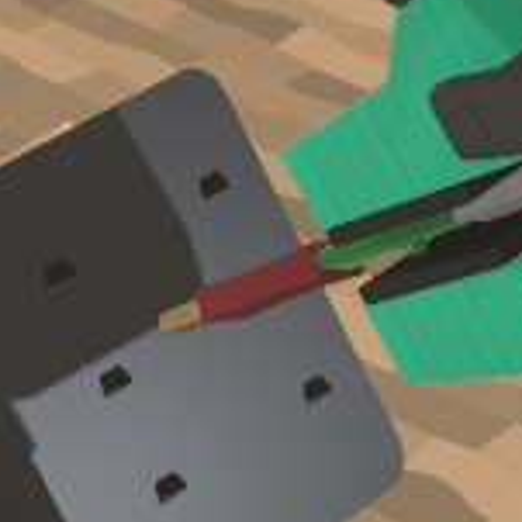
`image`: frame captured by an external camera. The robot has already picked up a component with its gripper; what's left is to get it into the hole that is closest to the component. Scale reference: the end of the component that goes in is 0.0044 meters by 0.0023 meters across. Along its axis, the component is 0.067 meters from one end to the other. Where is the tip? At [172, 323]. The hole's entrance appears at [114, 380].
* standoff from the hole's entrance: 9 mm
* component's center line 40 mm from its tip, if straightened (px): [430, 224]
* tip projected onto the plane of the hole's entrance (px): [122, 342]
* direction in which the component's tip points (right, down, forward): [-0.56, 0.19, 0.80]
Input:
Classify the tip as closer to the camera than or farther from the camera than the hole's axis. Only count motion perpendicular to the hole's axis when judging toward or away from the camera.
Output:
farther
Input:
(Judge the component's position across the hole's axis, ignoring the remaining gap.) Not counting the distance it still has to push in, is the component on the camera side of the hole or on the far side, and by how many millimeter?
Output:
On the far side, 3 mm.
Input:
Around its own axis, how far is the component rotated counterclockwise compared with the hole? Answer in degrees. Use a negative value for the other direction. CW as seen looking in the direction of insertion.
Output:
-19
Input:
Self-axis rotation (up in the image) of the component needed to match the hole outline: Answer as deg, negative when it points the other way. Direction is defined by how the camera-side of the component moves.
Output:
-19
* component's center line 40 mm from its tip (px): [447, 214]
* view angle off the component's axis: 43°
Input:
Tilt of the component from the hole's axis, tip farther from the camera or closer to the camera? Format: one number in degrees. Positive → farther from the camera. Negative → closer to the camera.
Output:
-4
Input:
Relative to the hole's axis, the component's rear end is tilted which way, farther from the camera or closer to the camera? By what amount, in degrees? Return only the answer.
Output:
farther, 4°
